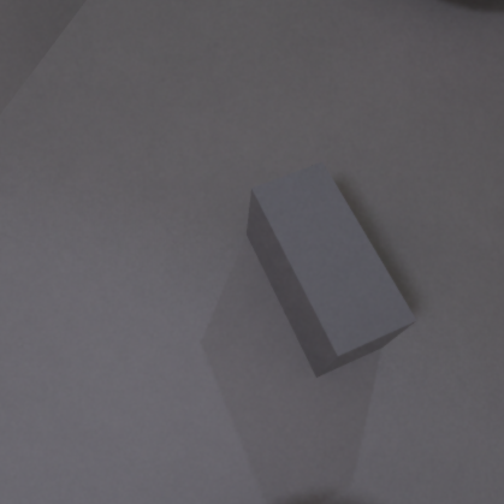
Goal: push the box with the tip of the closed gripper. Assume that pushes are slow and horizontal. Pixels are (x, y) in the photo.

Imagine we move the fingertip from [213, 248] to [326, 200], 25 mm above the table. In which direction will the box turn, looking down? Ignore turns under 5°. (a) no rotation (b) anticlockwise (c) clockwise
c

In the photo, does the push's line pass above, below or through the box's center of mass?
Above it

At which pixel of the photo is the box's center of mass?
[319, 271]

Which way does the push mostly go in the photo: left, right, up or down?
right
